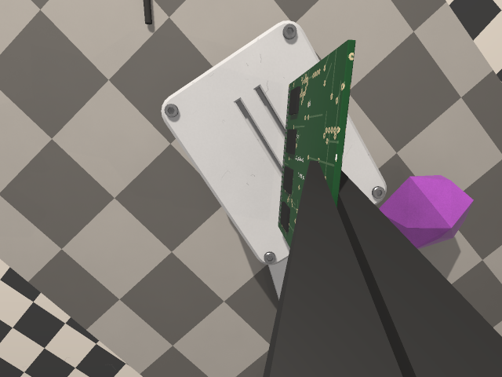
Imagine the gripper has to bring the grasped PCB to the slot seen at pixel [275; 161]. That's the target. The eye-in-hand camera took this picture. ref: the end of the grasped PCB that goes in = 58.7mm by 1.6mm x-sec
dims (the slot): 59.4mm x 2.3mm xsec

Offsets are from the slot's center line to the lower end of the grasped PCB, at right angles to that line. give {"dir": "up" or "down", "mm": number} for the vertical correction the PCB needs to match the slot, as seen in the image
{"dir": "down", "mm": 1.8}
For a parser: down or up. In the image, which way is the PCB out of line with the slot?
up
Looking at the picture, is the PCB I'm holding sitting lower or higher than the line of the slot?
higher
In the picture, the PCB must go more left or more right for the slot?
More left
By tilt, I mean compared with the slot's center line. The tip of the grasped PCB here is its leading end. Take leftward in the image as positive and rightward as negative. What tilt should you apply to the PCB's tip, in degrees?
-2°
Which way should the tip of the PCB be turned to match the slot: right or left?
Right
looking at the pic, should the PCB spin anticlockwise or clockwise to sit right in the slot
anticlockwise
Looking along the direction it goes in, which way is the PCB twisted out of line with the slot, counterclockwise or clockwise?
It's twisted 36° clockwise out of line.
